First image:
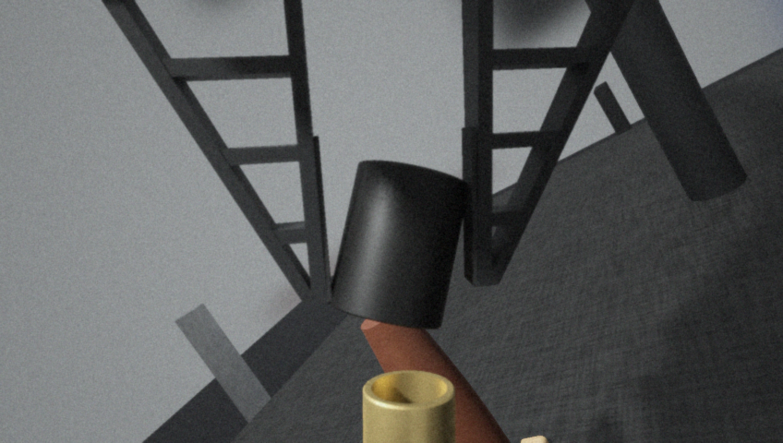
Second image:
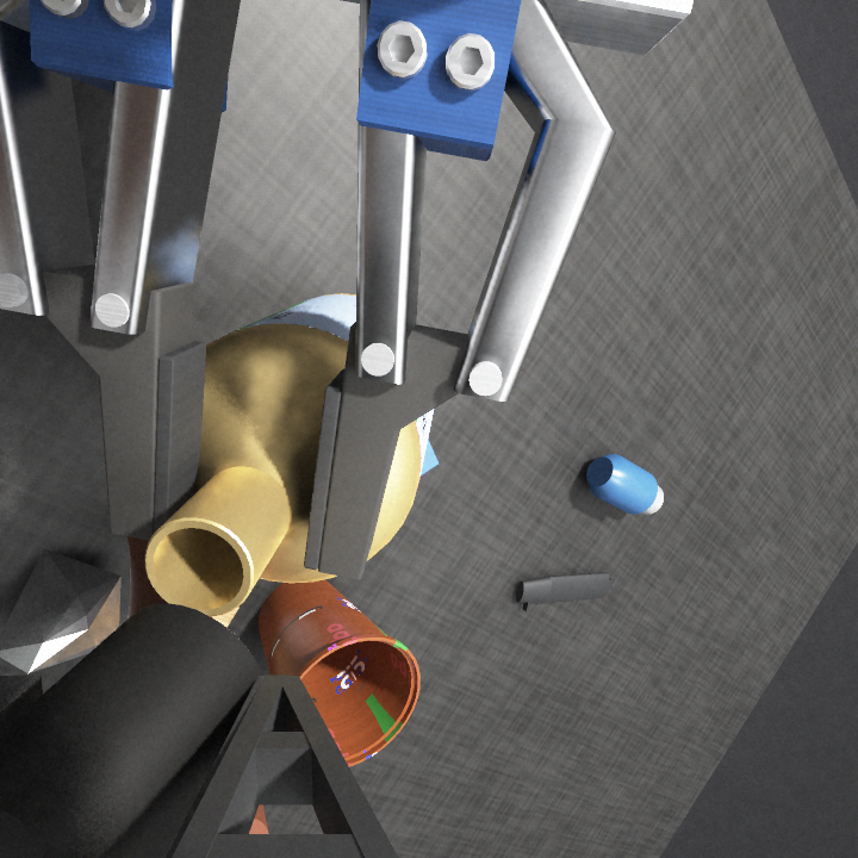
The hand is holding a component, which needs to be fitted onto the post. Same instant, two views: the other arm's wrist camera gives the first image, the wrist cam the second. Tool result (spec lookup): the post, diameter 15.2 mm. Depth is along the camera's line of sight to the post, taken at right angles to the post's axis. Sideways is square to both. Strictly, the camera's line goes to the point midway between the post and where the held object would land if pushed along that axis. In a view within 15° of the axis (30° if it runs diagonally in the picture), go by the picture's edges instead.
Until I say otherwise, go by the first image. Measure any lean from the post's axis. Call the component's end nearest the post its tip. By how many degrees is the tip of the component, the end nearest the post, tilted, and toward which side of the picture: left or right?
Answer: 13° to the left

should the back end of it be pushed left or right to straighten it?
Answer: left

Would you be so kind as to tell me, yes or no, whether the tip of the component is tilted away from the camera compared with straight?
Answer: No

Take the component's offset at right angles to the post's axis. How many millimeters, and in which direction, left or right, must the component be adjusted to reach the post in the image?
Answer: 4.1 mm, right

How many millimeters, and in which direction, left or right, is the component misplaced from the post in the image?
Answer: 4.1 mm, left

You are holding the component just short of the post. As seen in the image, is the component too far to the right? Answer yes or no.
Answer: No

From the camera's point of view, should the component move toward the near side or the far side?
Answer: Toward the near side.
